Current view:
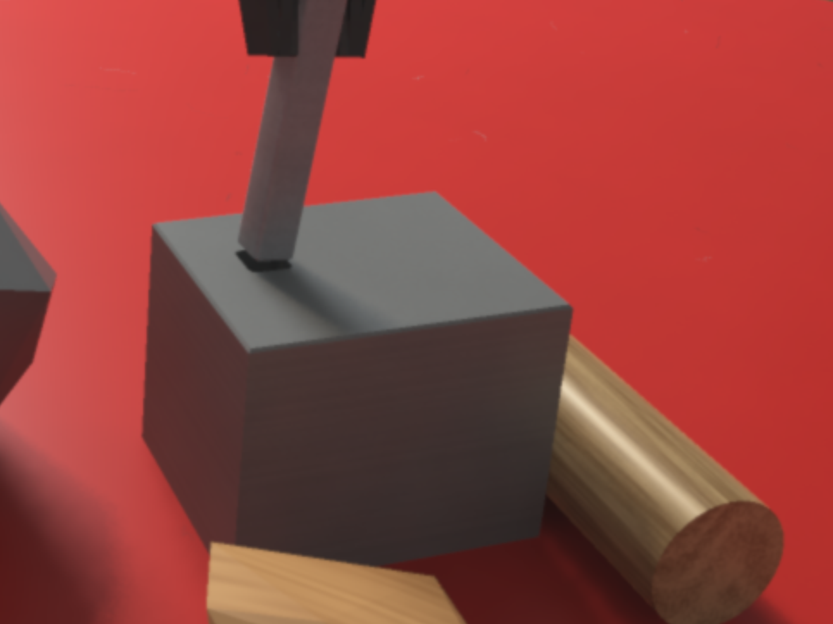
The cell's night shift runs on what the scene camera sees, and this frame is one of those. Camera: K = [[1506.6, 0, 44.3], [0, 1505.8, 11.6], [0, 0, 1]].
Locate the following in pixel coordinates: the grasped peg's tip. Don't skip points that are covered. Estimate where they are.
(264, 251)
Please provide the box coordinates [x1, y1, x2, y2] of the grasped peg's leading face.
[238, 241, 291, 261]
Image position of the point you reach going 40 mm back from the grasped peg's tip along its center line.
(312, 14)
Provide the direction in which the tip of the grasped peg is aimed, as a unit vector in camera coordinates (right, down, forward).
[-0.14, 0.95, 0.29]
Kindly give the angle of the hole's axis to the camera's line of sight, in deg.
62°
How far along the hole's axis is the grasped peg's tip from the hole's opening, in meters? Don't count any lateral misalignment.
0.0015 m
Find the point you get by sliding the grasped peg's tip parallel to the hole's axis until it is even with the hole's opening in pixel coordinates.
(263, 259)
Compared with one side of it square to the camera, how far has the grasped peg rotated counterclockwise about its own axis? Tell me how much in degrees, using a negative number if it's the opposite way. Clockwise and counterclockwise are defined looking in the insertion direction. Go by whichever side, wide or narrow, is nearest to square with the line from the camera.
33
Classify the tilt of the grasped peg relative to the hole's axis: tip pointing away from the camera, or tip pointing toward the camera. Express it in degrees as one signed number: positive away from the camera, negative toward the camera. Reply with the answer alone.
-3
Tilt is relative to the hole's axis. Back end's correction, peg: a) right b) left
b
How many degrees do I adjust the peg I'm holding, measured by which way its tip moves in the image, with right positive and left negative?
7°
